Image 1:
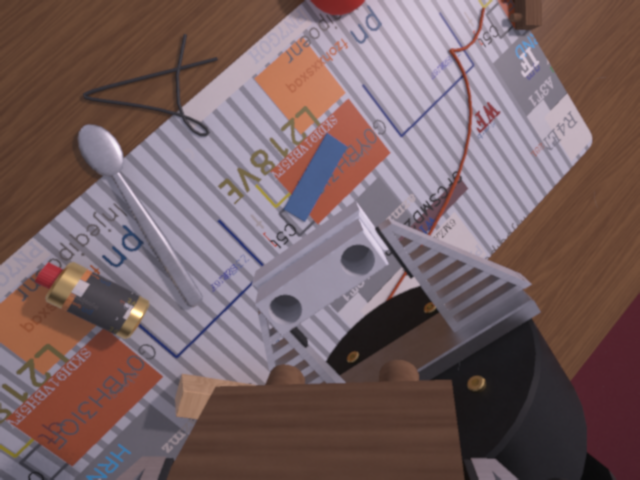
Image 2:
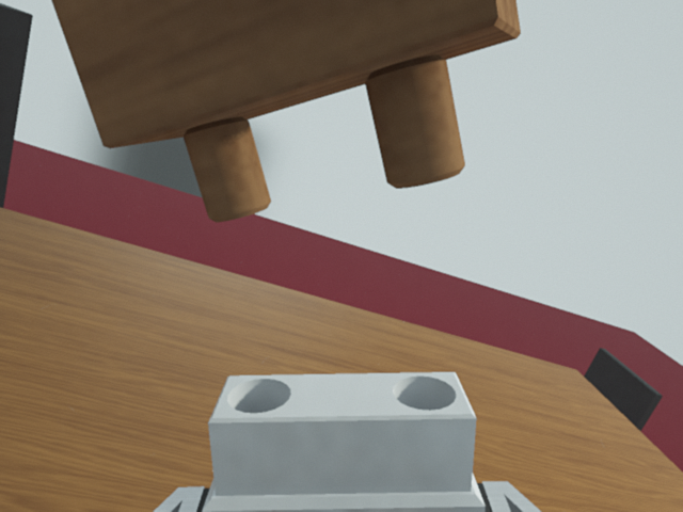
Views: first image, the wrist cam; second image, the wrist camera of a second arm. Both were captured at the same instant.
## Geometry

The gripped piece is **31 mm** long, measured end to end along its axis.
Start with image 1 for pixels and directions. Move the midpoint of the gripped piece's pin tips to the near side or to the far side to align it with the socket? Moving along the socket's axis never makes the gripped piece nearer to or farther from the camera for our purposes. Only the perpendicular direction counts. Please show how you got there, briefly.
Image 1: leading end at x=341, y=375, socket at x=321, y=285
Image 2: leading end at x=324, y=199, socket at x=341, y=393
Let g be the gap along the axis, d the offset away from image 1's camera, and s the offset to the right in image 1
s ≈ 2.5 mm
In image 1 it looks 18.0 mm out along the axis: 0.41 g + 0.91 d - 0.02 s = 18.0
In image 2 it looks 19.9 mm out along the axis: 0.85 g - 0.46 d - 0.27 s = 19.9
Solving: g = 28.1 mm, d = 7.2 mm
Answer: Near side
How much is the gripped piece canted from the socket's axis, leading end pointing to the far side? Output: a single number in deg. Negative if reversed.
-5
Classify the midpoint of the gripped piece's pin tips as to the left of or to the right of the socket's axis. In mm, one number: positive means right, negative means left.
+2.5
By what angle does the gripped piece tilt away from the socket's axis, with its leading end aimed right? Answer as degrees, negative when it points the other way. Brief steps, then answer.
Leading end at x=341, y=375
20 mm back along its center line: x=325, y=459
If it were straight, that would be at x=351, y=450
The difference has a component of 26.7 px left
At about 6.31 px/mm, that's 26.7 / 6.31 = 4.2 mm
Its tail end leans asin(4.2 / 20) = 12° that way, so its leading end points right
Answer: +12
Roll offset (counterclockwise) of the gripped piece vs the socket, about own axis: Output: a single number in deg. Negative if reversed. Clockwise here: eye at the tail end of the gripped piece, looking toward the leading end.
-26
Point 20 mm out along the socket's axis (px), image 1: x=324, y=324
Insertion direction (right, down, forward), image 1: [-0.03, -0.31, 0.95]
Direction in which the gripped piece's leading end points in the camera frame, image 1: [0.17, -0.40, 0.90]
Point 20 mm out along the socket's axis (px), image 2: x=339, y=253
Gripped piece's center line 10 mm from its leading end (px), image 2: x=300, y=103
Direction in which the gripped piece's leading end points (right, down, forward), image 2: [0.24, 0.94, 0.23]
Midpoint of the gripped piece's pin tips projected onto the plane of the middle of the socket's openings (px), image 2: x=330, y=427
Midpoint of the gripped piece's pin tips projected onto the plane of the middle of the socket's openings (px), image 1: x=333, y=310
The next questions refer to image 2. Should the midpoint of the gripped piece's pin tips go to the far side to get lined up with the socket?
Yes
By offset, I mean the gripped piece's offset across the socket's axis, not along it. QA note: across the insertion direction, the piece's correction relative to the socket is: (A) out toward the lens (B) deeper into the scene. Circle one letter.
B
